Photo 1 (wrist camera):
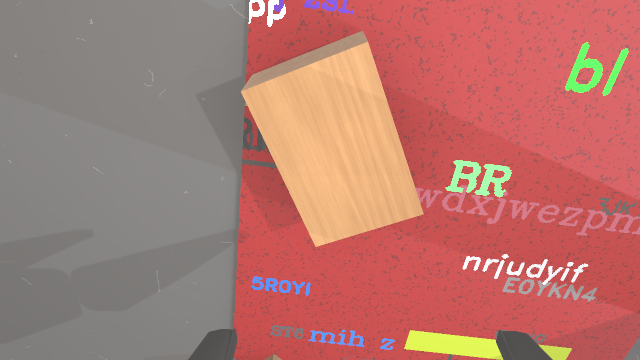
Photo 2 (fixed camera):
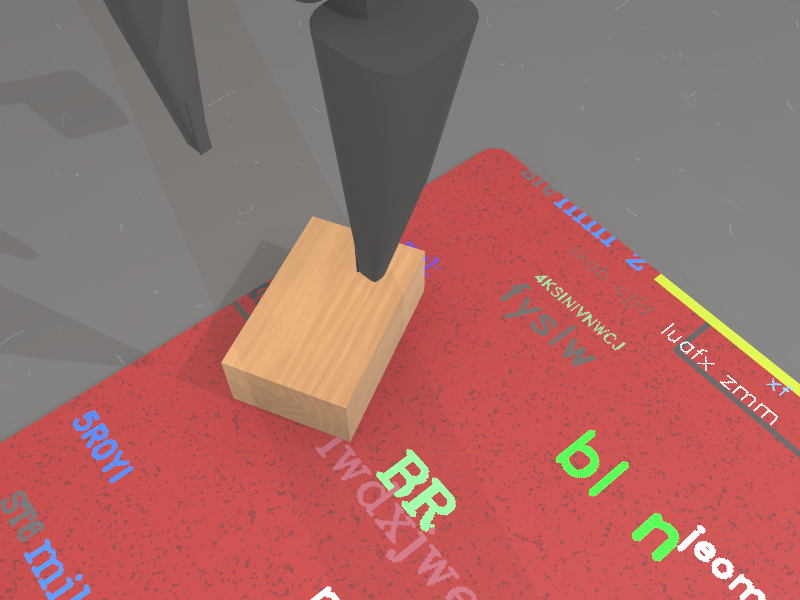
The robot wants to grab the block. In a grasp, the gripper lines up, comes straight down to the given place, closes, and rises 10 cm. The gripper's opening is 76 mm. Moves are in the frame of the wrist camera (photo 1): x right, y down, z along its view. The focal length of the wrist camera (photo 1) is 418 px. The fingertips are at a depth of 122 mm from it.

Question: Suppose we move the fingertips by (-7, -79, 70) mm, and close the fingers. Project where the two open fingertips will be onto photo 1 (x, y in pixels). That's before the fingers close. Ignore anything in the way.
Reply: (252, 108) and (418, 106)

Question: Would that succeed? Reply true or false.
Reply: true
